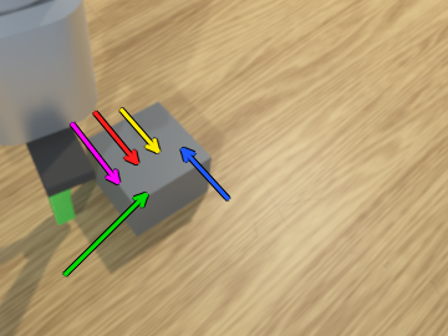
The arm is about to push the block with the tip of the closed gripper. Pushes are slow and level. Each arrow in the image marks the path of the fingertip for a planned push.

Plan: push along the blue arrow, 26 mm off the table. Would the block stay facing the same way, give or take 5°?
No
